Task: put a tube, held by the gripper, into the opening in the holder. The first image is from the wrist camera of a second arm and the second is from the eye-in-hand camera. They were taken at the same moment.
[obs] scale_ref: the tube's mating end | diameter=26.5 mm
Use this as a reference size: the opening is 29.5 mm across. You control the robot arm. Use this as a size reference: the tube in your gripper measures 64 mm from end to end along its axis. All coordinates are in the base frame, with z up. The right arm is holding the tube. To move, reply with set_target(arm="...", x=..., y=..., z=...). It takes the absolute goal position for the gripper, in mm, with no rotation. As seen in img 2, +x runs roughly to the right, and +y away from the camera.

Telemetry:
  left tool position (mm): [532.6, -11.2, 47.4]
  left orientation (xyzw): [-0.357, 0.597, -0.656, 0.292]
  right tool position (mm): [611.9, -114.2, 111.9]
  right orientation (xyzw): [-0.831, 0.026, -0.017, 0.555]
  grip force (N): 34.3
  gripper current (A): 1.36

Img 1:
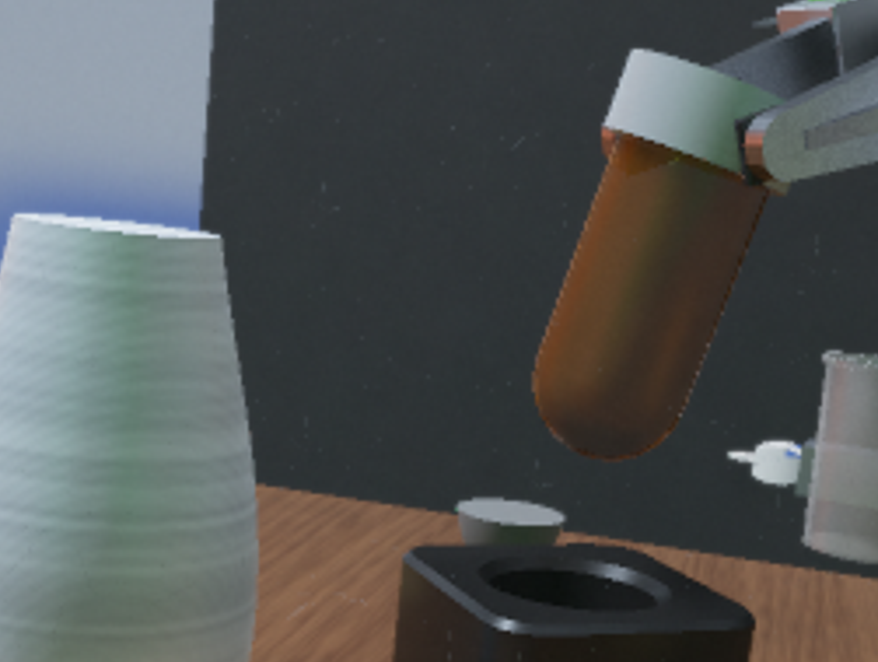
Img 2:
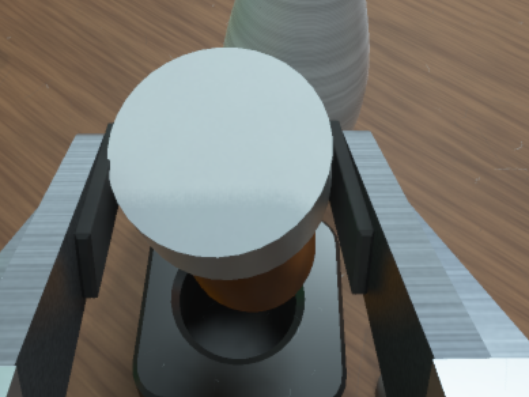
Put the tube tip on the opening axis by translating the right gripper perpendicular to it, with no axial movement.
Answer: set_target(arm="right", x=608.1, y=-112.7, z=111.9)

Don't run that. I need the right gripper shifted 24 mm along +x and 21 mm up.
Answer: set_target(arm="right", x=635.9, y=-114.2, z=132.9)
